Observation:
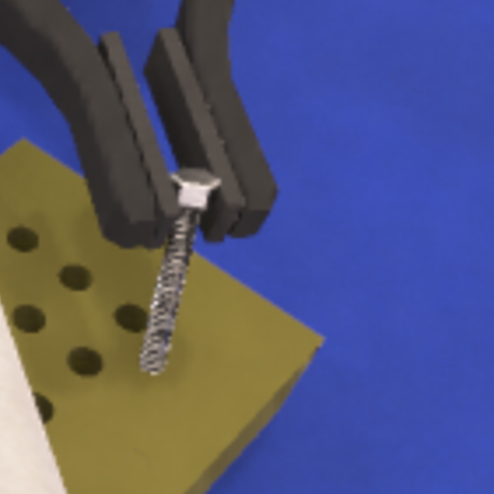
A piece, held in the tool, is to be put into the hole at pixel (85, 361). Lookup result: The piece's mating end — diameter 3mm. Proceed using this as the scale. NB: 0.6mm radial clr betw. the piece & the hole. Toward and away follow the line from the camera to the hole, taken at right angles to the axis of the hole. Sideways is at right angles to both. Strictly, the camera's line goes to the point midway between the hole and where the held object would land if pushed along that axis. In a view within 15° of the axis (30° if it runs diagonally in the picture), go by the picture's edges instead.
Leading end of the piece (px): [151, 367]
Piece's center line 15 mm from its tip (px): [176, 256]
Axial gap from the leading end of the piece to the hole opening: 1 mm
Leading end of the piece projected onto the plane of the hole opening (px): [149, 370]
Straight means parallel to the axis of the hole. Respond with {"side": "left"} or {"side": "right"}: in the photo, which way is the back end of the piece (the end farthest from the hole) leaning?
{"side": "left"}
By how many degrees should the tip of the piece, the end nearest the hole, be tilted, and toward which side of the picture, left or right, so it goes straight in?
8° to the left
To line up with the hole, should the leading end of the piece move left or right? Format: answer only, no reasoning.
Left
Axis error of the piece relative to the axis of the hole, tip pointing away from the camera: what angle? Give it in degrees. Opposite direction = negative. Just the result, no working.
-20
